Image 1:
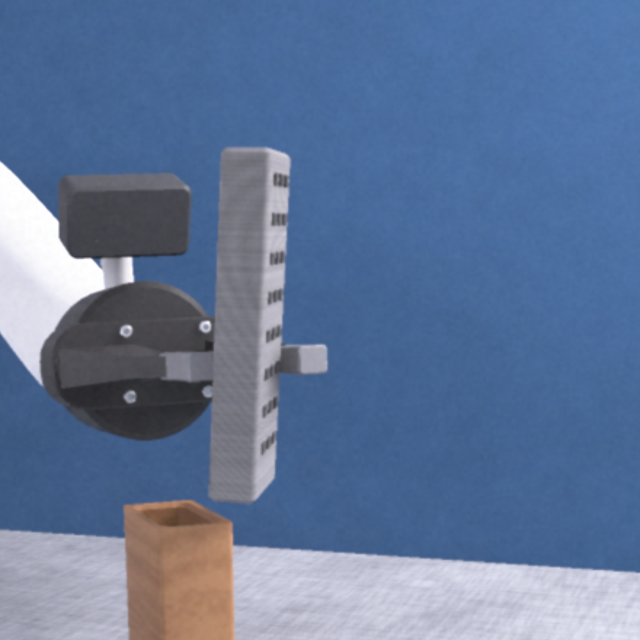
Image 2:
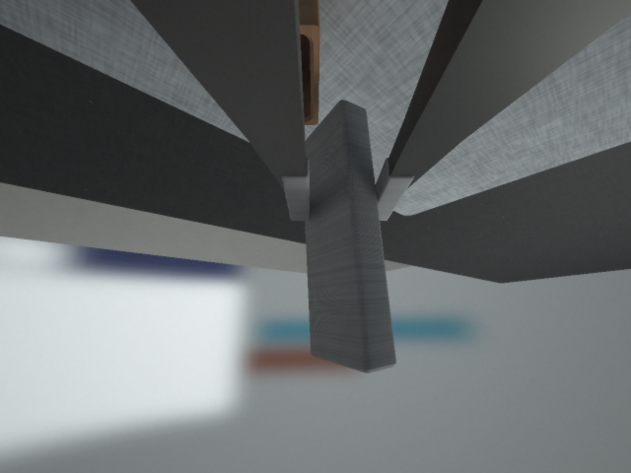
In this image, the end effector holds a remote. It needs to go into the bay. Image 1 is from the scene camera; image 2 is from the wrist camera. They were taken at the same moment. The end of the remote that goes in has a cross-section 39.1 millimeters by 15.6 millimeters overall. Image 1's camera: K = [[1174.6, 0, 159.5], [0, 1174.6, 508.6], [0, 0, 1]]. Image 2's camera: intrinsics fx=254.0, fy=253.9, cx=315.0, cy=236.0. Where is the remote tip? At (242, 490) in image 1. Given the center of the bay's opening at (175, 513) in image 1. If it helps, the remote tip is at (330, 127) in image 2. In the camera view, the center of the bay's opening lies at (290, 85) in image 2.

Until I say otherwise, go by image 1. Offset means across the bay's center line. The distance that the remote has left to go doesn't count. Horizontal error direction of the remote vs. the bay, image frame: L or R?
R

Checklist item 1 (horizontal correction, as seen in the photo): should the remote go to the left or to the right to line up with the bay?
Left

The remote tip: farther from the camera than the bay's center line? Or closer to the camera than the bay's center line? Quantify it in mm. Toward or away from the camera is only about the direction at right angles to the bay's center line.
Closer, 10 mm

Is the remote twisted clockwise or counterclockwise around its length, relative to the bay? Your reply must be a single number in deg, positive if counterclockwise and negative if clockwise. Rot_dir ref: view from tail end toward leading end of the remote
-30.2

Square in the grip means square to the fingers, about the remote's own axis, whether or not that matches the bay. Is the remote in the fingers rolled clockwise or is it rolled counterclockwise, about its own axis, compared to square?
Clockwise

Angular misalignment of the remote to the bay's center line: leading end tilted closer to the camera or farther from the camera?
Farther

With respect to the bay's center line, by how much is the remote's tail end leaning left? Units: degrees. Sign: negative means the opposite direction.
-3.4

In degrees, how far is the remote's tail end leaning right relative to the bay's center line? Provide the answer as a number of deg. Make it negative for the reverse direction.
+3.4

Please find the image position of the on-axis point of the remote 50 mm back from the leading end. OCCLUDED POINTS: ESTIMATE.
(249, 341)

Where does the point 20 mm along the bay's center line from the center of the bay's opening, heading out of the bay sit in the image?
(173, 456)

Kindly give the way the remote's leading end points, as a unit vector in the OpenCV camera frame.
[-0.03, 0.97, 0.24]

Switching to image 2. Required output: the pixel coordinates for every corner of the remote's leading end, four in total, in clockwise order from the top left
(341, 99), (364, 108), (322, 149), (303, 143)

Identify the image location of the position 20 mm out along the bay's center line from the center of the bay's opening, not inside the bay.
(290, 120)

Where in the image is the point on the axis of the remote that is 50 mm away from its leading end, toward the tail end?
(338, 220)

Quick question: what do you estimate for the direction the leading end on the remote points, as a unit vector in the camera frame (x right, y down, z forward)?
[-0.05, -0.97, 0.24]

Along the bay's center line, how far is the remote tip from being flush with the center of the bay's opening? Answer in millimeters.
9 mm

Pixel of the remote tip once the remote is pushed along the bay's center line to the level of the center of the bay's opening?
(330, 113)

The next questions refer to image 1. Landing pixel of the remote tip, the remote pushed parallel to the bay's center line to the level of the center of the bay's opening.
(243, 517)
